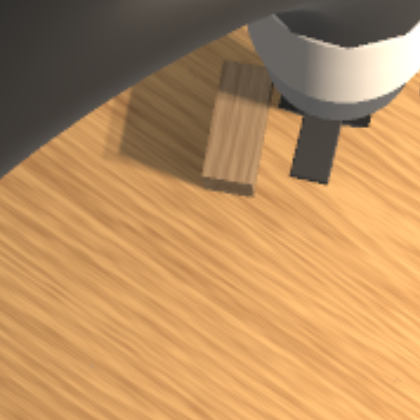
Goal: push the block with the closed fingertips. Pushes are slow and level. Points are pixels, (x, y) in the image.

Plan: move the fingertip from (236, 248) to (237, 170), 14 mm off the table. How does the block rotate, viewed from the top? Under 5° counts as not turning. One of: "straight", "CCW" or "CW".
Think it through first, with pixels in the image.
In the image, it goes mostly up.
The center of mass is at (238, 129).
The push's line passes through the center of mass.
Pushing up, through the center of mass, slides it with almost no turn.
Answer: straight
